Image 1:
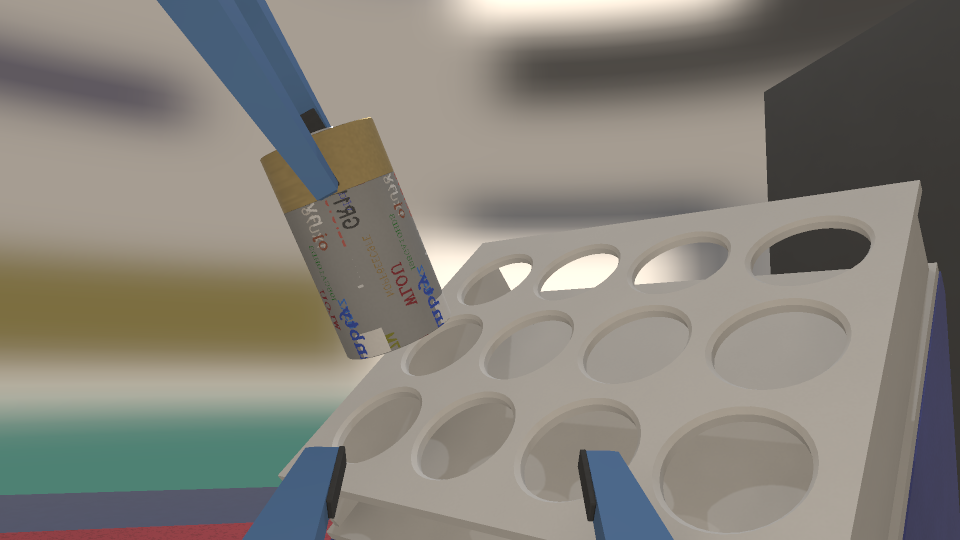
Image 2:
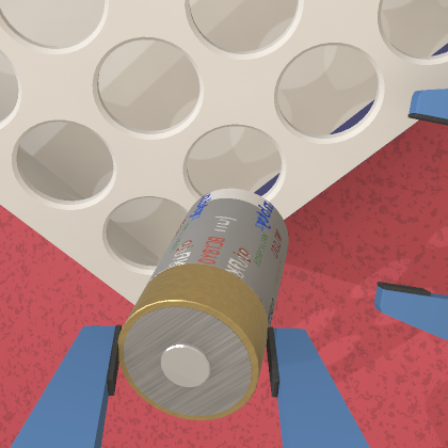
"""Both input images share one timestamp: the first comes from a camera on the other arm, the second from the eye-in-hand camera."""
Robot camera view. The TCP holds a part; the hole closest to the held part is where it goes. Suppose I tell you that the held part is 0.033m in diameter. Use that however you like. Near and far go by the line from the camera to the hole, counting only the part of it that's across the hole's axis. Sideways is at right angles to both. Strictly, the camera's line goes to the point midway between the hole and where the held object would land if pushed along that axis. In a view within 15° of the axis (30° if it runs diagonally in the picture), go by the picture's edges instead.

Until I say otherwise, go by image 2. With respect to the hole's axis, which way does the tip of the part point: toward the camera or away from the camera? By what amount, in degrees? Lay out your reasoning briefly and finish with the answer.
Tip at (235, 236)
50 mm back along its center line: (197, 333)
If it were straight, that would be at (243, 359)
The difference has a component of 23.3 px toward the camera
At about 2.99 px/mm, that's 23.3 / 2.99 = 7.8 mm
Its back end leans asin(7.8 / 50) = 9° that way, so its tip points away from the camera
Answer: away, 9°

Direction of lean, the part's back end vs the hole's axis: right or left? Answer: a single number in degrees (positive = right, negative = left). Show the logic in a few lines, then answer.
Tip at (235, 236)
50 mm back along its center line: (197, 333)
If it were straight, that would be at (243, 359)
The difference has a component of 43.8 px left
At about 4.14 px/mm, that's 43.8 / 4.14 = 10.6 mm
Its back end leans asin(10.6 / 50) = 12° that way, so its tip points right
Answer: -12
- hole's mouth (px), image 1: (462, 433)
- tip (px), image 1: (399, 334)
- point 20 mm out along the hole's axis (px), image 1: (432, 387)
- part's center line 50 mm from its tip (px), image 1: (332, 175)
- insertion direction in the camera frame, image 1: [0.45, 0.79, 0.42]
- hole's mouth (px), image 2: (234, 170)
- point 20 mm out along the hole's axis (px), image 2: (236, 201)
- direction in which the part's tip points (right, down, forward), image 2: [0.21, -0.37, 0.91]
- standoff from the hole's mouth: 40.6 mm
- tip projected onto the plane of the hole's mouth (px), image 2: (231, 169)
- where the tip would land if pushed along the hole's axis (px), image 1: (463, 430)

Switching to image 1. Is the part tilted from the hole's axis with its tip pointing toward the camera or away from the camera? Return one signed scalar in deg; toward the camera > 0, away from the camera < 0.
11

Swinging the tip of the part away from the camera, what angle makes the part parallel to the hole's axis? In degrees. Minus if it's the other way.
11
